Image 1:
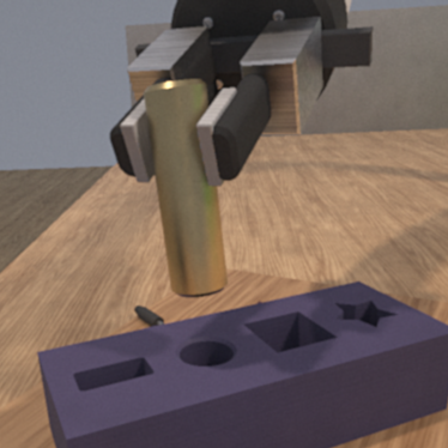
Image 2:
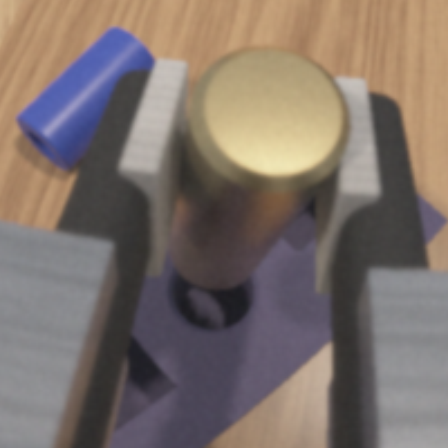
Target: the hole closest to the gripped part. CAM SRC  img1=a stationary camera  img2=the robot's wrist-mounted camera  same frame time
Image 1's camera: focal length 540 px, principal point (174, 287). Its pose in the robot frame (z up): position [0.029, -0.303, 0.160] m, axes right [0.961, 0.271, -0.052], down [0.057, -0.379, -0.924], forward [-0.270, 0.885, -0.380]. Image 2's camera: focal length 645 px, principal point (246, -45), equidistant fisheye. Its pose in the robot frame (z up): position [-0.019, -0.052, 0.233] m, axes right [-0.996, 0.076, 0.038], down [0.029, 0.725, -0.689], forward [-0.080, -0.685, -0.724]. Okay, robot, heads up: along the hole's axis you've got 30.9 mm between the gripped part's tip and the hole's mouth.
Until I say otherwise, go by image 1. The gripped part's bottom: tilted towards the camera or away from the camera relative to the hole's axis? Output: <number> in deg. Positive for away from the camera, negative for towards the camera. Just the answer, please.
-5
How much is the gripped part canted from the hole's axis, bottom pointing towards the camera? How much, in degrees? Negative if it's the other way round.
5
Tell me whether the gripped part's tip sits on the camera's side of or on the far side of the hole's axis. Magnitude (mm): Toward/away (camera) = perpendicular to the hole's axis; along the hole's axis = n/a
camera's side, 4.0 mm
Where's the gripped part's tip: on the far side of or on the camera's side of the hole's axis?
camera's side
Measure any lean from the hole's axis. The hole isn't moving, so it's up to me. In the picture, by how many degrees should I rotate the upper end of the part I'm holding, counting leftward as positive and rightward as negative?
-5°
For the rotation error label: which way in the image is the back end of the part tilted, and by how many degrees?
Left, 5°
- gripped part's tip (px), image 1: (199, 289)
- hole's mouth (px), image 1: (206, 350)
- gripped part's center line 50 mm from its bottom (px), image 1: (184, 167)
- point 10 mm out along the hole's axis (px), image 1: (205, 330)
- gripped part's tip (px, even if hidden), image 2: (214, 245)
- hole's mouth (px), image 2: (213, 290)
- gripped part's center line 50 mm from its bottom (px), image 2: (243, 181)
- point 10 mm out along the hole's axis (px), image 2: (213, 282)
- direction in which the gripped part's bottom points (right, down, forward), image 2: [-0.15, 0.63, 0.76]
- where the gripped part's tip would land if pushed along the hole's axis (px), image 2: (215, 276)
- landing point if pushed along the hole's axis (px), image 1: (202, 355)
